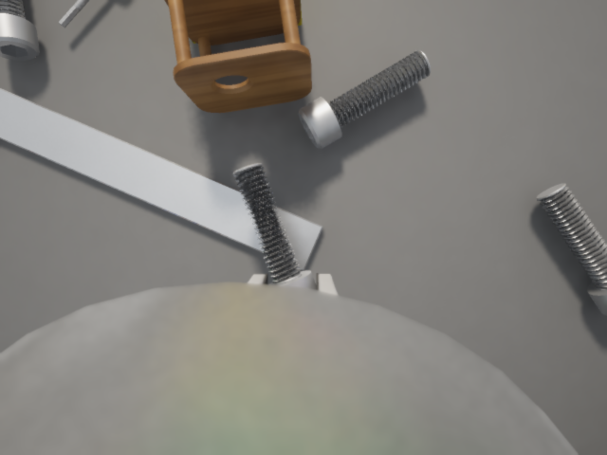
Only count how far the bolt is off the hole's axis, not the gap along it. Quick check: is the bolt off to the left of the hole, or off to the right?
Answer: It's off to the right.

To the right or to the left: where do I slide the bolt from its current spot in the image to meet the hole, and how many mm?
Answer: To the left, 1.0 mm

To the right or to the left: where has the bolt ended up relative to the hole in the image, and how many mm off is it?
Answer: To the right, 1.0 mm

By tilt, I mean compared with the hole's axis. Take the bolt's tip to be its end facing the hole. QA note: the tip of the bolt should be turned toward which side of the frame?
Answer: Right

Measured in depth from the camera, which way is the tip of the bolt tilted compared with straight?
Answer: Toward the camera

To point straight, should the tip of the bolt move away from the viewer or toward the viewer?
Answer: away

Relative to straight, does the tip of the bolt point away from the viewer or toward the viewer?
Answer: toward
